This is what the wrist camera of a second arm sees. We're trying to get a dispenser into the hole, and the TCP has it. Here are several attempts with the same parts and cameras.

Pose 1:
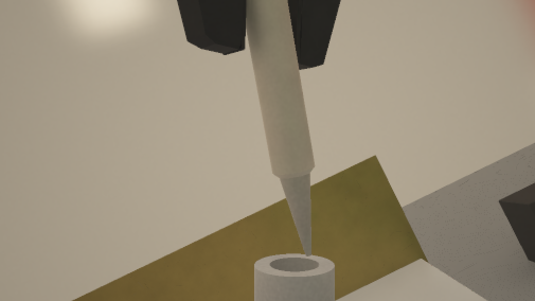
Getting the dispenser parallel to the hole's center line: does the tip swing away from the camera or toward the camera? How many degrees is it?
toward, 9°
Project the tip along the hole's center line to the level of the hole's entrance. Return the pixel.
(308, 268)
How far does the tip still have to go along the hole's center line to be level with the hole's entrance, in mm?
2.8 mm

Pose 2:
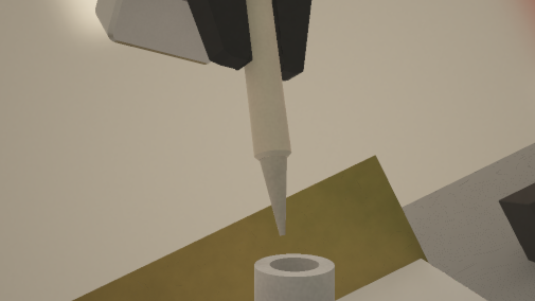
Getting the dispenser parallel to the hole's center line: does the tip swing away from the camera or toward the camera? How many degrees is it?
away, 12°
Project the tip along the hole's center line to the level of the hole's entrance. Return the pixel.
(282, 262)
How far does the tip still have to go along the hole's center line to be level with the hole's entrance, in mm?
5.9 mm

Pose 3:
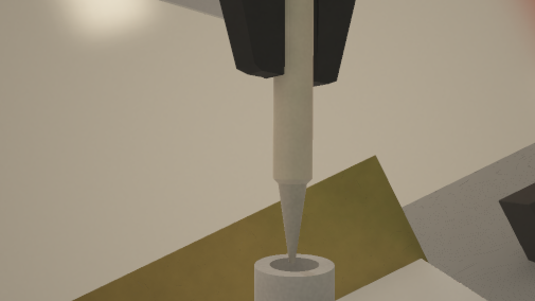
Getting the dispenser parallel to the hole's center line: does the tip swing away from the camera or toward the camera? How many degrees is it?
0°
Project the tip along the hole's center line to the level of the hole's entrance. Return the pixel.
(292, 263)
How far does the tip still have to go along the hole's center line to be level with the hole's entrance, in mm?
0.2 mm

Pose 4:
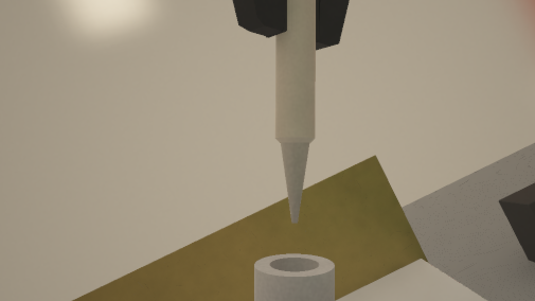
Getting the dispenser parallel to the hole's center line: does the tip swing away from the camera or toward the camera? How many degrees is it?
0°
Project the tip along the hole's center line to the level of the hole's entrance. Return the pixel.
(294, 264)
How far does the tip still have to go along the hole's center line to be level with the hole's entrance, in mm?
8.8 mm
